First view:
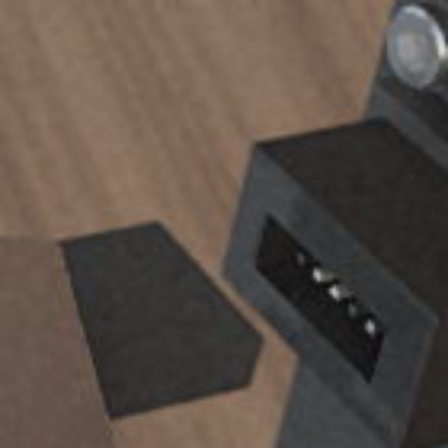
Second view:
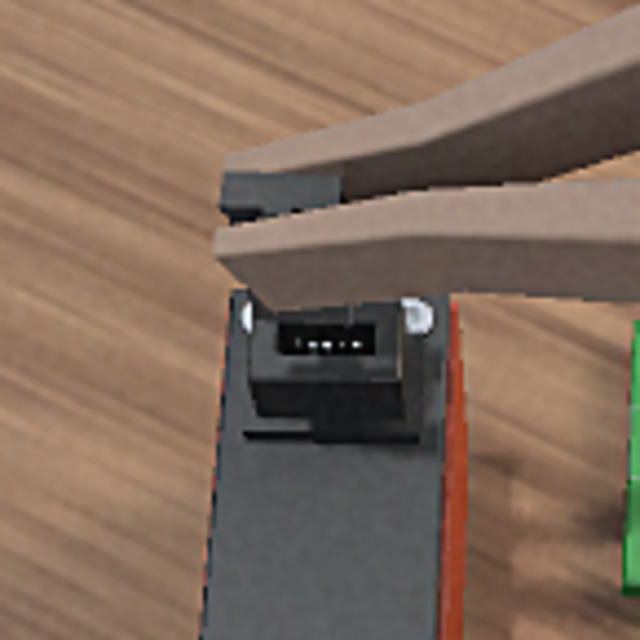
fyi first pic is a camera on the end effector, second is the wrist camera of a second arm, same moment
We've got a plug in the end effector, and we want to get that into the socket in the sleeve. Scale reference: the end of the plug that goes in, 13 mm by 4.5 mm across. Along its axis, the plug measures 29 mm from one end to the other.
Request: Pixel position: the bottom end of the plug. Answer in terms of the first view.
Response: [206, 301]
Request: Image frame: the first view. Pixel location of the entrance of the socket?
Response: [318, 296]
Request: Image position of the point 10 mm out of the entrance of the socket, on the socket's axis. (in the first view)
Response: [203, 323]
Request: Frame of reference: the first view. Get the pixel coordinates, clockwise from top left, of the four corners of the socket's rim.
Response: [268, 211], [387, 327], [370, 385], [254, 267]
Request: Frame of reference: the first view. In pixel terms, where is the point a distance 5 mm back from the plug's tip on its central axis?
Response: [148, 314]
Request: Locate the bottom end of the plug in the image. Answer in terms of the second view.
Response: [305, 309]
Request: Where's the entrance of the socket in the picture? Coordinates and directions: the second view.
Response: [326, 338]
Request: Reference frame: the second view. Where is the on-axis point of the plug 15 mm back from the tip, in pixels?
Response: [293, 251]
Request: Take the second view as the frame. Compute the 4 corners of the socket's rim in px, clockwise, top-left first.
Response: [277, 321], [376, 322], [374, 355], [275, 354]
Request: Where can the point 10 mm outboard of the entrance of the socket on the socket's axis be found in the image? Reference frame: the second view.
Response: [319, 303]
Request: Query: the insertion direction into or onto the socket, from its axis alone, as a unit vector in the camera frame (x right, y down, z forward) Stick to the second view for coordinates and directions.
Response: [-0.03, 0.43, 0.90]
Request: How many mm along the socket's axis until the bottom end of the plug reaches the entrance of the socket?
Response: 8 mm
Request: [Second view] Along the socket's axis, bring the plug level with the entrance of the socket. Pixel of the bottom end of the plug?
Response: [311, 338]
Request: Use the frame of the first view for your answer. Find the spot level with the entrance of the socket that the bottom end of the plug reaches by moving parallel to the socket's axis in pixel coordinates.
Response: [300, 279]
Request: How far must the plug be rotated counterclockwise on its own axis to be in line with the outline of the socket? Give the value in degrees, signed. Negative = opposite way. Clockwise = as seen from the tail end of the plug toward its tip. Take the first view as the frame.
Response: 2
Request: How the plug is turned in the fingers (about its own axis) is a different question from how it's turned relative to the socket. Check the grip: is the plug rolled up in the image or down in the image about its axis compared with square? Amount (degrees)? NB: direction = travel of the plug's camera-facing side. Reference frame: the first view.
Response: 1 degree down
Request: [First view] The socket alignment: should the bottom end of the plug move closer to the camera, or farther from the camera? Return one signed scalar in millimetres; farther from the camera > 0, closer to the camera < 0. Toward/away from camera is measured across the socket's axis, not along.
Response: -1
